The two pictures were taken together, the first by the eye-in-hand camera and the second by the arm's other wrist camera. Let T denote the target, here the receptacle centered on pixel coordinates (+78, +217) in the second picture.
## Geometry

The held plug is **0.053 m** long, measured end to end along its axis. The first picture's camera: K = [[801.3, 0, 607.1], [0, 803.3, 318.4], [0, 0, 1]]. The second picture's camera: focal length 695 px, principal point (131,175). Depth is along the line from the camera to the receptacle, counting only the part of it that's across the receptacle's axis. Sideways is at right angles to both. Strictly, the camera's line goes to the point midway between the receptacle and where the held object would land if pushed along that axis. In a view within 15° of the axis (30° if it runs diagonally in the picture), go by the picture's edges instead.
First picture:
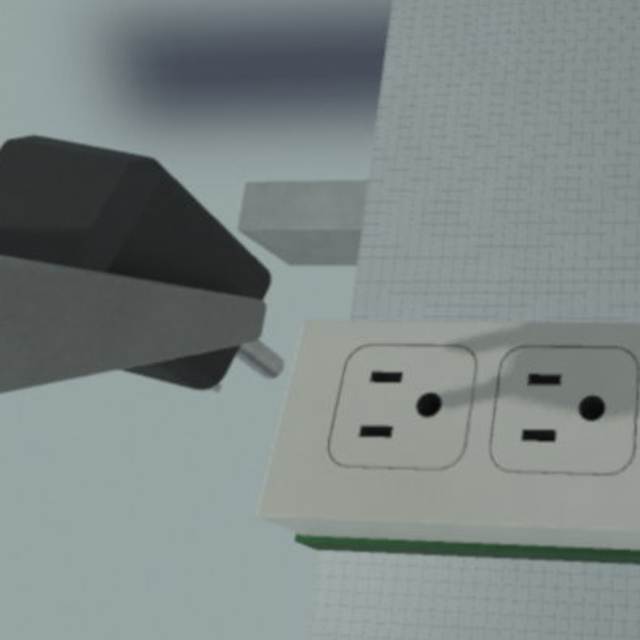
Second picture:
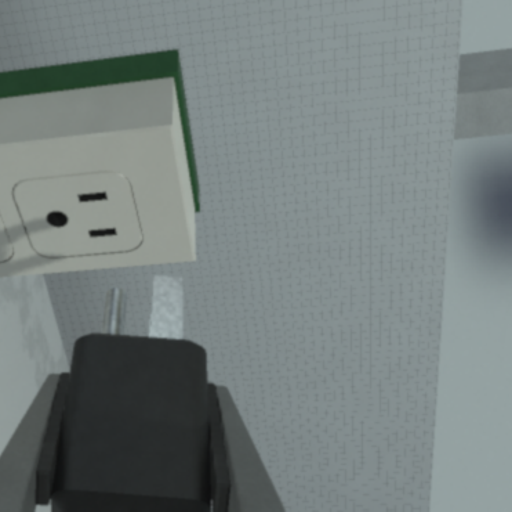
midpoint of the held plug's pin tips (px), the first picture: (246,361)
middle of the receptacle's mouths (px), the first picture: (403,404)
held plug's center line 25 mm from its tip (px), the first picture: (165,302)
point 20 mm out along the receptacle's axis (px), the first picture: (369,370)
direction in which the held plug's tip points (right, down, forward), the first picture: [0.11, 0.42, 0.90]
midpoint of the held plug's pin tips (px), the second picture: (143,295)
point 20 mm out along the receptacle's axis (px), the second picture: (69,273)
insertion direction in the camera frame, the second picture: [0.05, -0.63, 0.77]
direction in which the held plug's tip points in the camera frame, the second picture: [0.06, -0.63, 0.78]
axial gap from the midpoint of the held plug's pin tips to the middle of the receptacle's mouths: 32 mm
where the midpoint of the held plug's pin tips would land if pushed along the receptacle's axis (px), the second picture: (148,201)
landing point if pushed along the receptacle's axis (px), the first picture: (319,415)

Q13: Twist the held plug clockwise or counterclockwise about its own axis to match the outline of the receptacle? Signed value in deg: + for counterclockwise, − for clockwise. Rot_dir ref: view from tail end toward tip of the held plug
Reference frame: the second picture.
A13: 12

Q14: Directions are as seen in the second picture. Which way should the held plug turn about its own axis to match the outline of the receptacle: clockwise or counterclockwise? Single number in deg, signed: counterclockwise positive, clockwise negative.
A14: 12

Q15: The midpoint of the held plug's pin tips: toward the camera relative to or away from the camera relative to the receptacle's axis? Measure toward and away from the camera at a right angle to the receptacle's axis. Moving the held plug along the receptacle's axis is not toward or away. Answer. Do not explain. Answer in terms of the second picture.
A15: toward

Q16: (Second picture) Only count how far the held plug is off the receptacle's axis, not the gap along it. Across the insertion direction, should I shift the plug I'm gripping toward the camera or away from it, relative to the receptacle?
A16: I should shift it away from the camera.
